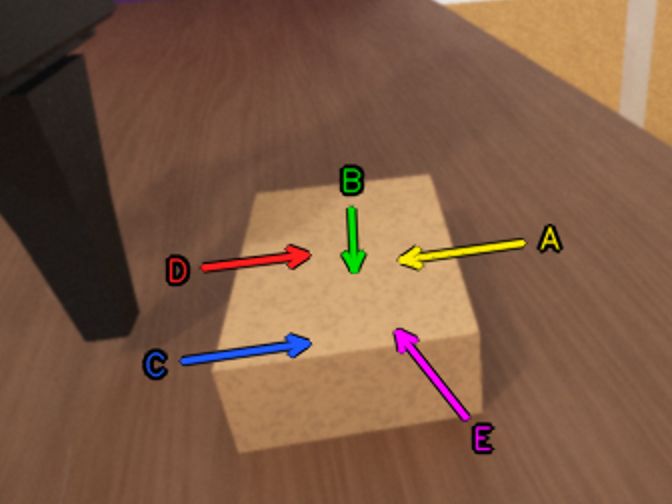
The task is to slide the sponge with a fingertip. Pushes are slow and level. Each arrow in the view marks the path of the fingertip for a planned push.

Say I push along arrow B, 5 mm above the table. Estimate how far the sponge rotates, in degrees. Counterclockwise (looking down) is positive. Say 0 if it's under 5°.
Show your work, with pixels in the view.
The push goes from (351, 209) to (354, 269).
In the view, it goes mostly down.
The center of mass is at (352, 286). Projected to the push's height, it's at (356, 308).
The push's line passes through the center of mass.
Pushing down, through the center of mass, slides it with almost no turn.
Answer: 0
